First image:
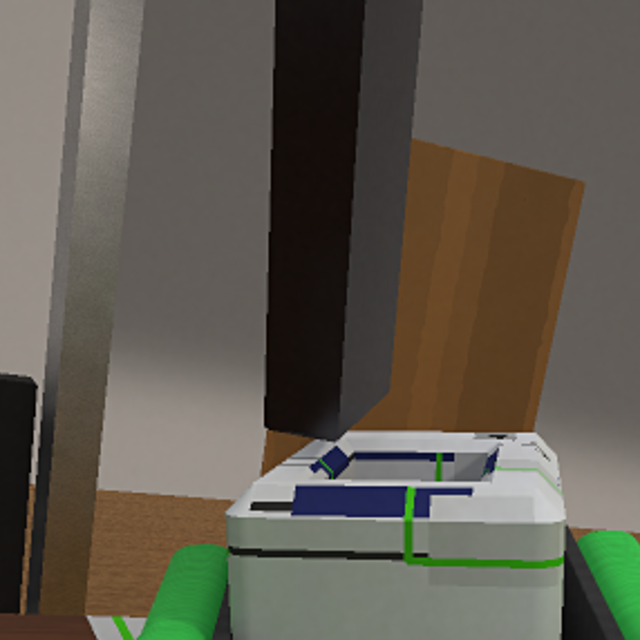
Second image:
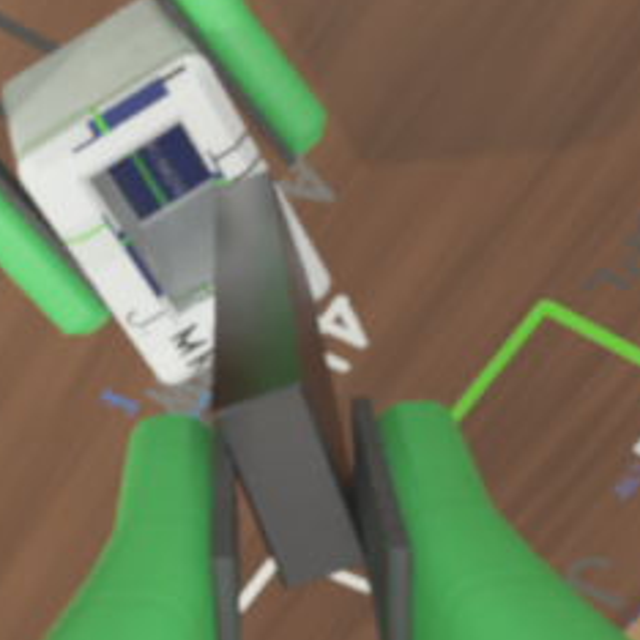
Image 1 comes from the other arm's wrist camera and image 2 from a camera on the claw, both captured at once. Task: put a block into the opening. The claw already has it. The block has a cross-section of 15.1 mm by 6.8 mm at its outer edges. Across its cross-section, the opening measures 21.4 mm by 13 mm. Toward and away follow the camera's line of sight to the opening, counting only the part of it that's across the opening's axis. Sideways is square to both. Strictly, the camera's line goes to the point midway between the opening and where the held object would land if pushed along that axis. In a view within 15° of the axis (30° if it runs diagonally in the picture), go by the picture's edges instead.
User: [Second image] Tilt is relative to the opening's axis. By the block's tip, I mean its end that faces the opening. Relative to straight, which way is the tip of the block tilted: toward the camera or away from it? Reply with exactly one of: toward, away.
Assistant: away

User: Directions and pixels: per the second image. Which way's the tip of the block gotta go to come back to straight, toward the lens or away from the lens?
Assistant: Toward

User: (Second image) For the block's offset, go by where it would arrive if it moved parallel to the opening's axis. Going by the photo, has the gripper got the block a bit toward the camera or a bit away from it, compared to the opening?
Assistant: A bit away from the camera, 5 mm.

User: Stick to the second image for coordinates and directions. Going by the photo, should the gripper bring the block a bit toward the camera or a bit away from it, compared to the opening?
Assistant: A bit toward the camera, 5 mm.

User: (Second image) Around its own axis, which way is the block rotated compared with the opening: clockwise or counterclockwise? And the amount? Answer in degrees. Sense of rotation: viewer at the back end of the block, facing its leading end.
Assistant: 9° clockwise

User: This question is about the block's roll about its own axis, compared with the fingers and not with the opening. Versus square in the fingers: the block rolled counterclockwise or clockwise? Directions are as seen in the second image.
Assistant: Counterclockwise
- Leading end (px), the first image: (330, 412)
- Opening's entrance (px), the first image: (409, 457)
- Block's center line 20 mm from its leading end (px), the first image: (343, 181)
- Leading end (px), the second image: (264, 236)
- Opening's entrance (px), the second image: (181, 225)
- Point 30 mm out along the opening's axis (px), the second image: (233, 329)
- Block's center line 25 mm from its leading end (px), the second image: (271, 297)
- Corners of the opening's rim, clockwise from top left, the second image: (88, 181), (183, 122), (268, 265), (180, 319)
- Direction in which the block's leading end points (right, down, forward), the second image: [-0.04, -0.42, 0.91]
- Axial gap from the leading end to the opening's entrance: 3 mm
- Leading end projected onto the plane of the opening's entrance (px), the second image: (258, 227)
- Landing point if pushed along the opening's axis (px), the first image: (330, 447)
